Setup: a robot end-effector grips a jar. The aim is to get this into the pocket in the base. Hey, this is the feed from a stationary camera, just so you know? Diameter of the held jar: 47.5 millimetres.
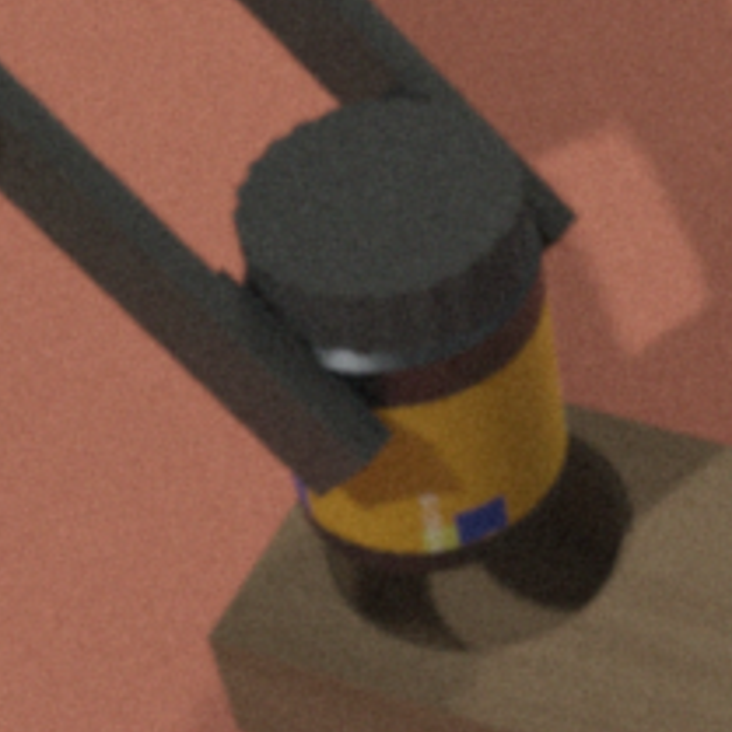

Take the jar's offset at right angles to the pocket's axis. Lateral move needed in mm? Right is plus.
6.1 mm
